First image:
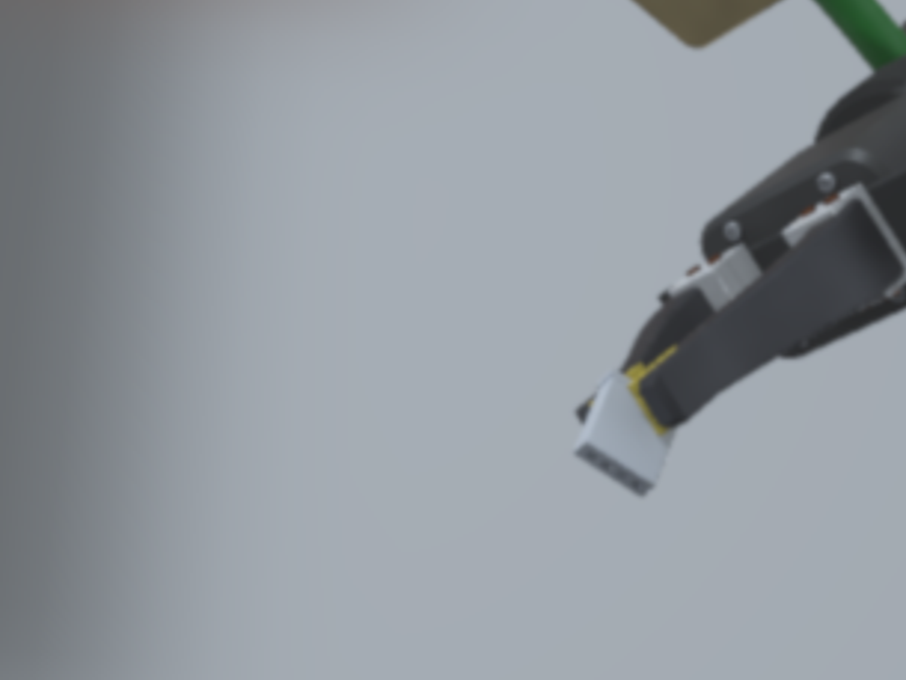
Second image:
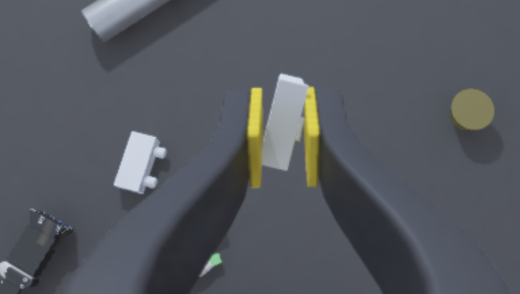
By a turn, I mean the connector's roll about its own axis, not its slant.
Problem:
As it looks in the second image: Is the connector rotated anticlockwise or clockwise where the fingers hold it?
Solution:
clockwise
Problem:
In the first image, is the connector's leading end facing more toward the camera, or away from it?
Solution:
toward
